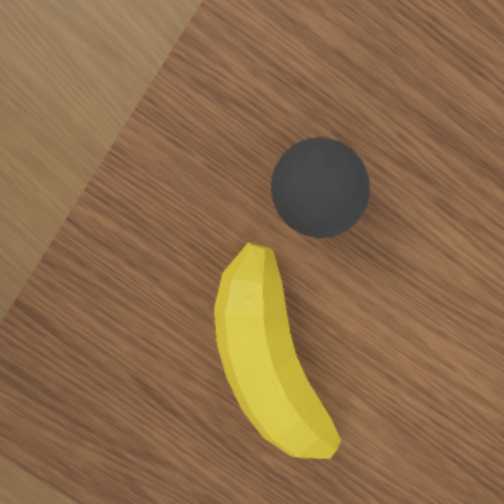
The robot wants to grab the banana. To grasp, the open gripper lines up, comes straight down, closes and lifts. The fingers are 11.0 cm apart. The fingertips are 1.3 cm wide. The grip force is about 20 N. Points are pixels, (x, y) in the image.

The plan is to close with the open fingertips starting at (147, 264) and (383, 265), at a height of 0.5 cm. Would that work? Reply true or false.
true
